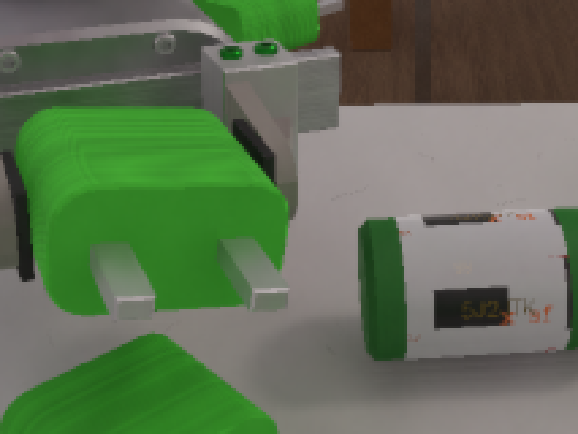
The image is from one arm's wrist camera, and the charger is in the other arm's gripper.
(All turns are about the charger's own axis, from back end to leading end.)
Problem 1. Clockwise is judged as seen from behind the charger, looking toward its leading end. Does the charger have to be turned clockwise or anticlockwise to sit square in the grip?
clockwise
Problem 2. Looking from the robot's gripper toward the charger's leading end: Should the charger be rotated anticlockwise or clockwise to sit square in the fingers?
clockwise
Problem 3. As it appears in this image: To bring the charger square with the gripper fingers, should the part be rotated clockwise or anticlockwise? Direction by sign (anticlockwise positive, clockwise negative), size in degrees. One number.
+8
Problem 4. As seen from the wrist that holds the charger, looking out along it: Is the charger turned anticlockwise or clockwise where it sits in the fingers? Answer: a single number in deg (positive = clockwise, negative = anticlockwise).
-8
